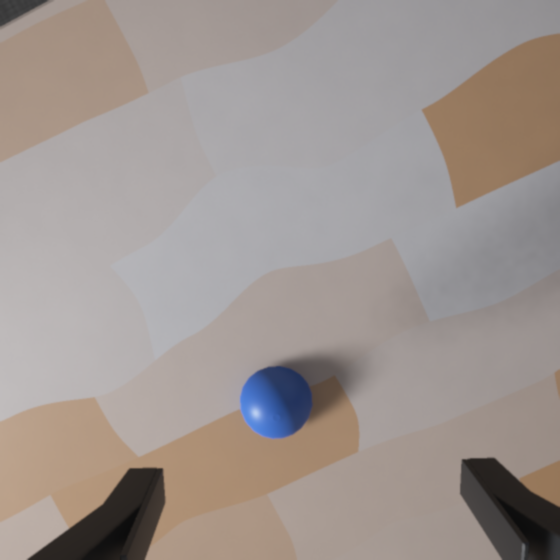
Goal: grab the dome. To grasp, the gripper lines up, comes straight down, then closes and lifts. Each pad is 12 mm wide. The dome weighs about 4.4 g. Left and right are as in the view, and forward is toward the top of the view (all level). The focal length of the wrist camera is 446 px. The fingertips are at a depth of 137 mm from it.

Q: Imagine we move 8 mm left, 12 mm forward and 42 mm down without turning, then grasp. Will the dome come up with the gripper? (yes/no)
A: no

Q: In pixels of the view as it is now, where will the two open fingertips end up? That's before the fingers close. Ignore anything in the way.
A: (168, 391) and (397, 385)

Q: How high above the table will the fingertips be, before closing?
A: 9 mm
